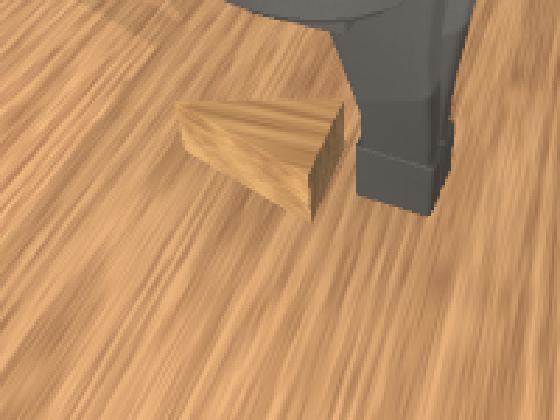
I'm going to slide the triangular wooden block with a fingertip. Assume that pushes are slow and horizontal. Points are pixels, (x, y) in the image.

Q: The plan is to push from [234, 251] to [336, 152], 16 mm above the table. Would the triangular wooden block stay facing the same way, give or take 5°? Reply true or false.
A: false
